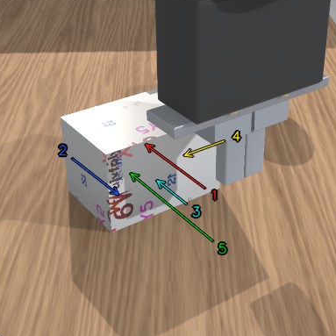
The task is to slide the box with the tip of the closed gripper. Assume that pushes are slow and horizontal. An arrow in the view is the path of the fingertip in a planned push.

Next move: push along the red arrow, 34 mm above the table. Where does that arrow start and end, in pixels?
From (204, 188) to (146, 144)

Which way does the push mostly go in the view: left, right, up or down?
left

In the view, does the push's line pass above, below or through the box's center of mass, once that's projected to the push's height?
Through it

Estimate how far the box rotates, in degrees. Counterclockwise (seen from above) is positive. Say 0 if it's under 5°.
0
